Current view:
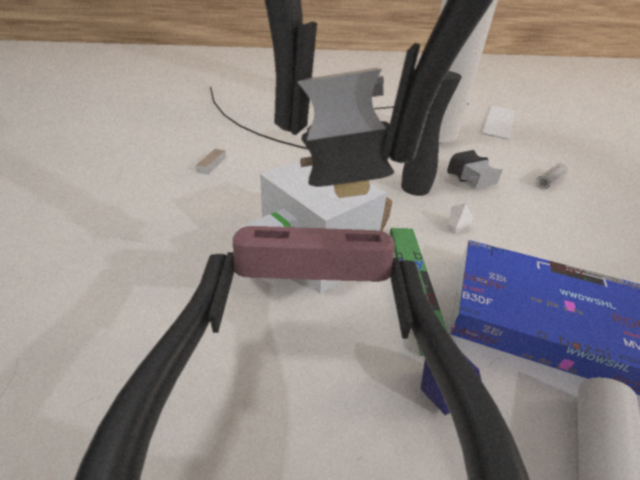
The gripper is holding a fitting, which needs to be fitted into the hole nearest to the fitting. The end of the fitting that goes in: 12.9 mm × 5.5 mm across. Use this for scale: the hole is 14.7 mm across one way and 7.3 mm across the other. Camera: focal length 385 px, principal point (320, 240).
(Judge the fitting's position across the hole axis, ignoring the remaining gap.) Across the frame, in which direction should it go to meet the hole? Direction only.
right
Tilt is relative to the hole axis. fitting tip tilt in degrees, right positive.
10.6
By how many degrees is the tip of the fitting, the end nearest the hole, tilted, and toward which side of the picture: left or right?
10.6° to the right
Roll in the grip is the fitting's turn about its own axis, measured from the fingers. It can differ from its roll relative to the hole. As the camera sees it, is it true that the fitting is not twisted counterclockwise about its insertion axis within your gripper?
No
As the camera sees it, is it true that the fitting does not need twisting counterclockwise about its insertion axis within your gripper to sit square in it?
Yes
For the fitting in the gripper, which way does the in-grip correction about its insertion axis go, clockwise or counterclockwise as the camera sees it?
clockwise
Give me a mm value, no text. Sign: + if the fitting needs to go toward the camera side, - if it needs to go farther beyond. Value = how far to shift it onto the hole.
-10.1
